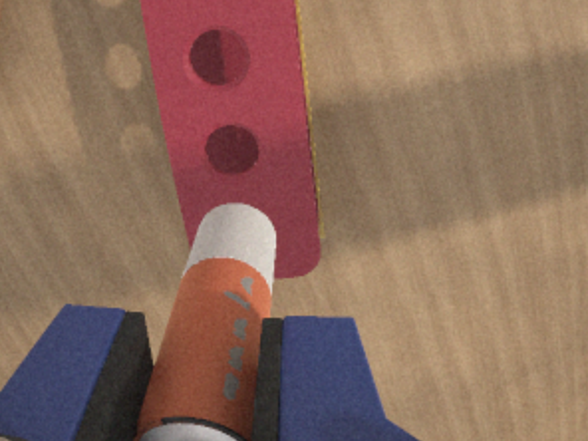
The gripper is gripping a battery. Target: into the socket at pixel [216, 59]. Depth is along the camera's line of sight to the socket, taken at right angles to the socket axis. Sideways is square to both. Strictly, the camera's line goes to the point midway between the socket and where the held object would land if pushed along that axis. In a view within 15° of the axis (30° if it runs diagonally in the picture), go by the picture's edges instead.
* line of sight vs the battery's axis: 31°
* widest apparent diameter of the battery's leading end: 78 px
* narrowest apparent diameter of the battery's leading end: 67 px
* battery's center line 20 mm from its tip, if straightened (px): [223, 303]
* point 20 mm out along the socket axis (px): [204, 76]
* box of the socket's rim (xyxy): [187, 30, 244, 87]
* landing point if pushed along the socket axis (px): [264, 112]
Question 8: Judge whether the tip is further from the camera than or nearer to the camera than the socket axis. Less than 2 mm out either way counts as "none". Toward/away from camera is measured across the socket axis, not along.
further
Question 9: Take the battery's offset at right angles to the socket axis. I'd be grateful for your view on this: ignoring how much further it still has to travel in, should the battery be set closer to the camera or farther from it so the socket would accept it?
closer
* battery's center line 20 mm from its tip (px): [223, 303]
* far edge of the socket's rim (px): [205, 84]
